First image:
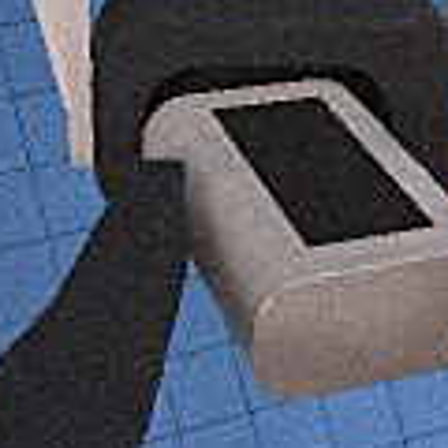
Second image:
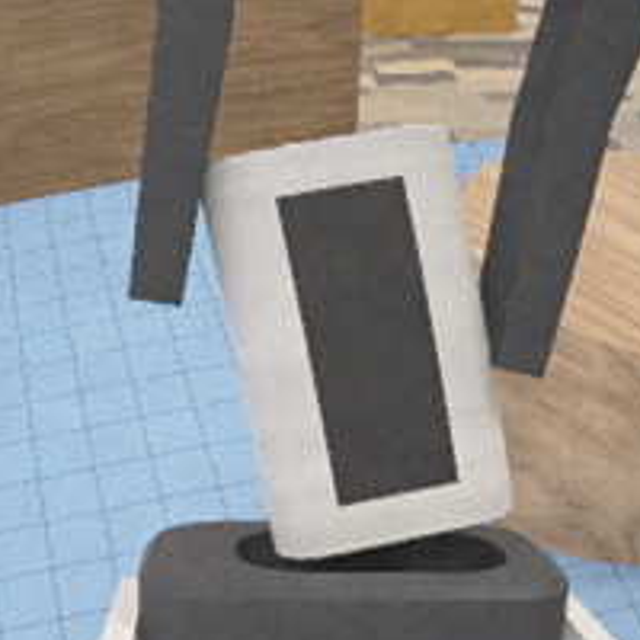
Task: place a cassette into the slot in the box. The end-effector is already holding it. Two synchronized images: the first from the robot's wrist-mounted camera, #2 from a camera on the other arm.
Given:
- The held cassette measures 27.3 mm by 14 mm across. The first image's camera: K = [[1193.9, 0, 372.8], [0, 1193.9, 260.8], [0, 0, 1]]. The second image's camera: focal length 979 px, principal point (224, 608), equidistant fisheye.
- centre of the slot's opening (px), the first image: (269, 132)
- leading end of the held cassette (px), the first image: (252, 139)
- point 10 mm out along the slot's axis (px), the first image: (278, 166)
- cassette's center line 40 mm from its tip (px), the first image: (379, 310)
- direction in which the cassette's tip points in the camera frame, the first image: [-0.38, -0.49, 0.78]
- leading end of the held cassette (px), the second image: (393, 525)
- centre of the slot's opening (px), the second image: (371, 549)
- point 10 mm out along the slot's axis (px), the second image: (375, 463)
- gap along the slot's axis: 0.30 cm
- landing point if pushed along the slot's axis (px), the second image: (392, 550)
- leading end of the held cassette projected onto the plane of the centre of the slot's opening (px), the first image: (250, 129)
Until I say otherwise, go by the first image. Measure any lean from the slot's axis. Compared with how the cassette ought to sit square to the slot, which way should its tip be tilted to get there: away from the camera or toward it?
Away from the camera
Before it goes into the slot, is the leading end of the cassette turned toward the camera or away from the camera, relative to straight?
toward
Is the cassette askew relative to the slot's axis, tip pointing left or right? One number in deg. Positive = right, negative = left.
-12
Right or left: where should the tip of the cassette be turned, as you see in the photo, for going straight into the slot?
right
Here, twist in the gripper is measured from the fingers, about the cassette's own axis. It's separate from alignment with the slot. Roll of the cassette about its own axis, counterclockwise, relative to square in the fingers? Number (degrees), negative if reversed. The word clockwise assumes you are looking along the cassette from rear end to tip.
-1
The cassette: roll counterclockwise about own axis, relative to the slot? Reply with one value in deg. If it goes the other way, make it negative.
2
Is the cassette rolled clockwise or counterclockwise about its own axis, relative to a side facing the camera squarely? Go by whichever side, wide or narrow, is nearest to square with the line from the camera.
clockwise
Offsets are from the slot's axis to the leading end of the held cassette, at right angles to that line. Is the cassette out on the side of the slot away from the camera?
No
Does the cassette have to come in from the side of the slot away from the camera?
No
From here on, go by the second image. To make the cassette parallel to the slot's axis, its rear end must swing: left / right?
right
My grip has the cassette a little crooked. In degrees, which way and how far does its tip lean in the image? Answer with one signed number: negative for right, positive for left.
-12°
